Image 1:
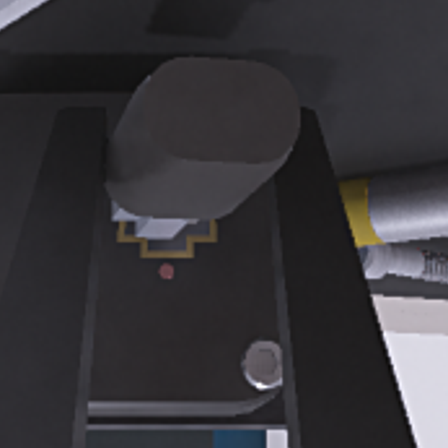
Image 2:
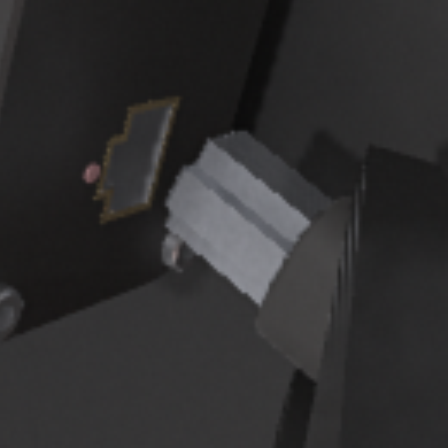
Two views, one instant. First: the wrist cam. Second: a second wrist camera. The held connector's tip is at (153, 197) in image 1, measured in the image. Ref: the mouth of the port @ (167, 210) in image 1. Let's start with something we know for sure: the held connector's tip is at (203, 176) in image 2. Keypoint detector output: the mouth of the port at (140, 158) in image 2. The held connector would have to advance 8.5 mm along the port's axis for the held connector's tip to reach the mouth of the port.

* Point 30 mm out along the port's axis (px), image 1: (163, 156)
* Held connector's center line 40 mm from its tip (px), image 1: (219, 113)
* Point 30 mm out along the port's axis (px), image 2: (363, 279)
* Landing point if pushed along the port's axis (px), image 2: (143, 145)
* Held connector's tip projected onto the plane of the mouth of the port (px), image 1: (155, 210)
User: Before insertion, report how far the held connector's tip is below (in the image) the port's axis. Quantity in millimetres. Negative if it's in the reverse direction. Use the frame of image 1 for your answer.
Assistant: 0
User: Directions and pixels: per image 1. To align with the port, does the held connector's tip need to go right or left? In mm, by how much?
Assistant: Right, 2 mm
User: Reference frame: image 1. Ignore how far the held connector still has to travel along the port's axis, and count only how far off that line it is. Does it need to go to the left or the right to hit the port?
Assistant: right
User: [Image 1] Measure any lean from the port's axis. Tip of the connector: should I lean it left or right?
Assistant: Right.
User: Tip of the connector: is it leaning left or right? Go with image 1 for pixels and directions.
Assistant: Left.
